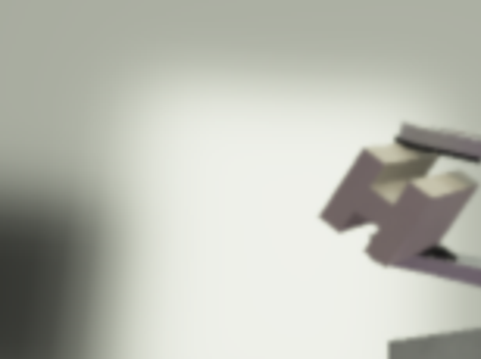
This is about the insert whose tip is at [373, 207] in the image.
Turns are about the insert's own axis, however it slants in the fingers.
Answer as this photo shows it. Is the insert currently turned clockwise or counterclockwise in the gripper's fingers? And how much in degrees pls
20° clockwise

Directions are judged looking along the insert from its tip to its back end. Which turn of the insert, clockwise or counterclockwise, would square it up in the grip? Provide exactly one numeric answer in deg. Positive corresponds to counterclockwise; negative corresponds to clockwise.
20
